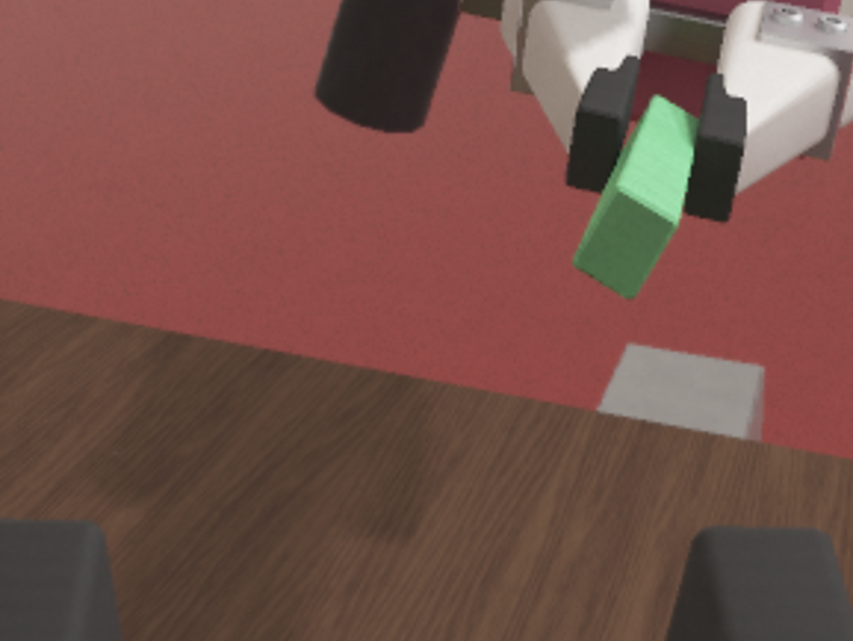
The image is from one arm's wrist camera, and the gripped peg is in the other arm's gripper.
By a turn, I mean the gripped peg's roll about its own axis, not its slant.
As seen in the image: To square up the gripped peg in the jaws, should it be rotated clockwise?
no

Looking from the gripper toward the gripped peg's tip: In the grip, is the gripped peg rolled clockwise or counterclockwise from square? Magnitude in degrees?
18 degrees counterclockwise

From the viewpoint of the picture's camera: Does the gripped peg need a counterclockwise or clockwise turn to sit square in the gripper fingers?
counterclockwise

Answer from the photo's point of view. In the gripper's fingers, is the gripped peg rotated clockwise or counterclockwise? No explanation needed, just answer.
clockwise
